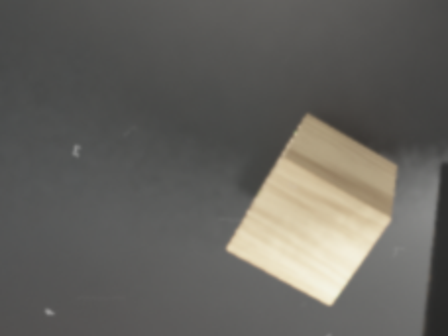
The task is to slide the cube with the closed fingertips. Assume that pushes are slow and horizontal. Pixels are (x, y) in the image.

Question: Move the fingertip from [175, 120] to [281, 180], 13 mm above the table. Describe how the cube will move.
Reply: It slides along with almost no turn.
